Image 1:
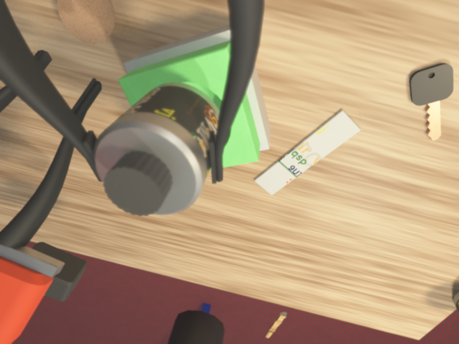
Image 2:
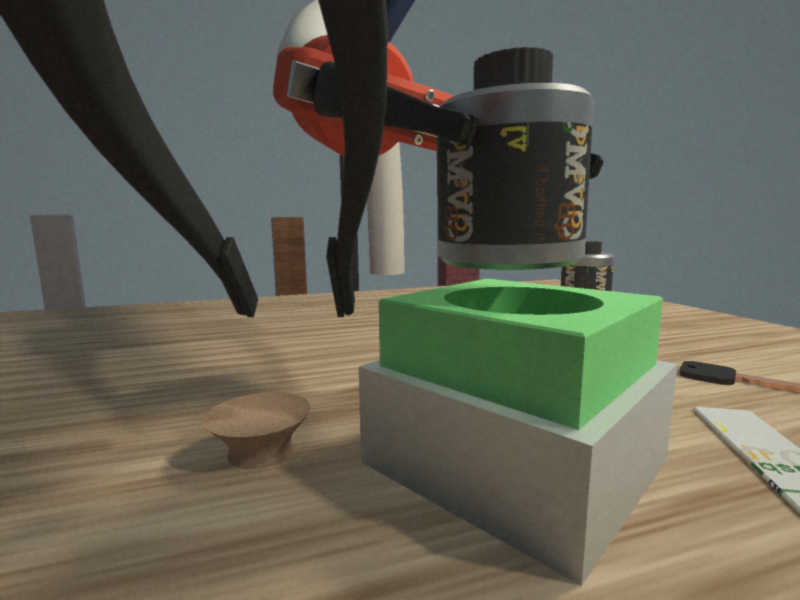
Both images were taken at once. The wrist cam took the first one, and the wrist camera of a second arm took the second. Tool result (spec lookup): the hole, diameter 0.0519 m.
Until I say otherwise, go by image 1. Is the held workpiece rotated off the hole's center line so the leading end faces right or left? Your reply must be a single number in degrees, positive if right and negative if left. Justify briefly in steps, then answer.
Leading end at (182, 123)
50 mm back along its center line: (146, 173)
If it were straight, that would be at (150, 172)
The difference has a component of 4.3 px left
At about 2.26 px/mm, that's 4.3 / 2.26 = 1.9 mm
Its tail end leans asin(1.9 / 50) = 2° that way, so its leading end points right
=> 2
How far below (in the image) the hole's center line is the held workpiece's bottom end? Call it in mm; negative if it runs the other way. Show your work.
Leading end at (182, 123), hole at (189, 124)
Gap along the axis ≈ 12.6 mm
Pushed straight in, it lands at (188, 115)
Its miss has a component of 9.2 px toward the top of the picture
Scale that way ≈ 1.54 px/mm
Offset = 9.2 / 1.54 = 6.0 mm
=> -6.0
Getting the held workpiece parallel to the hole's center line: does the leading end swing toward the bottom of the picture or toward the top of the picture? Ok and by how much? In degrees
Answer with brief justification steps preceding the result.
Leading end at (182, 123)
50 mm back along its center line: (146, 173)
If it were straight, that would be at (150, 172)
The difference has a component of 1.9 px toward the bottom of the picture
At about 1.98 px/mm, that's 1.9 / 1.98 = 1.0 mm
Its tail end leans asin(1.0 / 50) = 1° that way, so its leading end points toward the top of the picture
=> down, 1 degree
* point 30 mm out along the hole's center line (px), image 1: (175, 147)
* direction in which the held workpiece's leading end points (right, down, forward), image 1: [0.18, -0.56, 0.81]
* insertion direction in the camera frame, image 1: [0.14, -0.55, 0.82]
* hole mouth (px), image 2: (520, 298)
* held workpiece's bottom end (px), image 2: (508, 260)
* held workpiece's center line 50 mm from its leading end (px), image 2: (511, 105)
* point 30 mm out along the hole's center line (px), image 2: (524, 208)
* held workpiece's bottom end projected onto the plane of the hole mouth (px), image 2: (507, 295)
